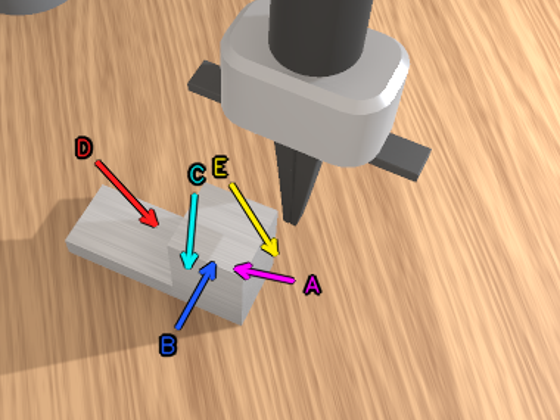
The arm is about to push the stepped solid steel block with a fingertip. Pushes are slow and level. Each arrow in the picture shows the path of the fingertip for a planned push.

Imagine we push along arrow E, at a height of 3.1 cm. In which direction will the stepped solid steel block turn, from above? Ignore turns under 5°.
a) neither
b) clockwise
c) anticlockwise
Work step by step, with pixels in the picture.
The push goes from (232, 185) to (275, 253).
In the picture, it goes mostly down.
The center of mass is at (199, 251). Projected to the push's height, it's at (198, 243).
The push's line passes right of the center of mass.
Pushing down, right of the center of mass, turns it clockwise.
Answer: b
